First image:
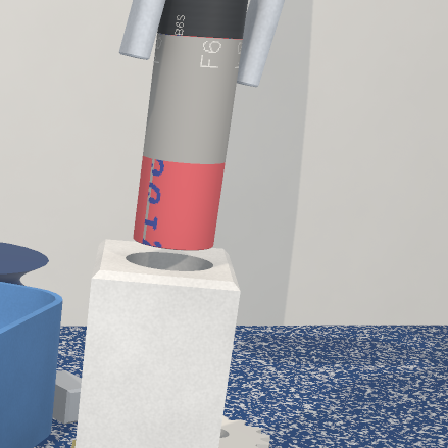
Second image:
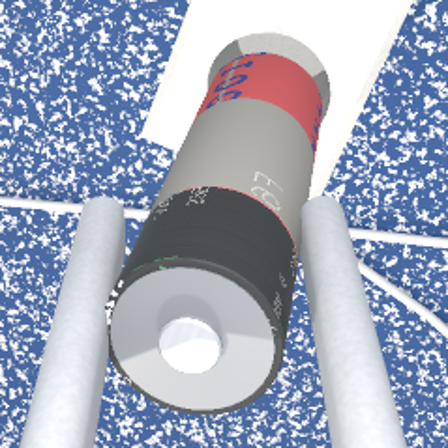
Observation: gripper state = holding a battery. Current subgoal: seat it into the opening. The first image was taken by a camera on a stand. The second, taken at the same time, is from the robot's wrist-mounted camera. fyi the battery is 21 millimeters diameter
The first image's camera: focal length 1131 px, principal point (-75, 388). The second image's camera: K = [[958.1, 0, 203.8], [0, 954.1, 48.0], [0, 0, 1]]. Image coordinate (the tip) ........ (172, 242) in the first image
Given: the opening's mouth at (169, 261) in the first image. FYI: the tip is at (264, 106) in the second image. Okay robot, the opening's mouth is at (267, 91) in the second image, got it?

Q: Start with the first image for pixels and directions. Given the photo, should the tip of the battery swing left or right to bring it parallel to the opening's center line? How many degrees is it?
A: right, 0.6°
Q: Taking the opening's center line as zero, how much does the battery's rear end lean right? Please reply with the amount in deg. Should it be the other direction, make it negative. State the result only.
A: 0.6
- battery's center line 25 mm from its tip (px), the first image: (185, 147)
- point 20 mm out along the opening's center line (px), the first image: (178, 186)
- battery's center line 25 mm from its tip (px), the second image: (245, 166)
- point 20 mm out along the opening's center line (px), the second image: (252, 134)
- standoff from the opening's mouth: 5 mm
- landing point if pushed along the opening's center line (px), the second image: (267, 95)
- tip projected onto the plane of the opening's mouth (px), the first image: (170, 262)
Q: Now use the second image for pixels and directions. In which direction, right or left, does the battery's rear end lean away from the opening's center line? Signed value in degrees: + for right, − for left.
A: 0.6
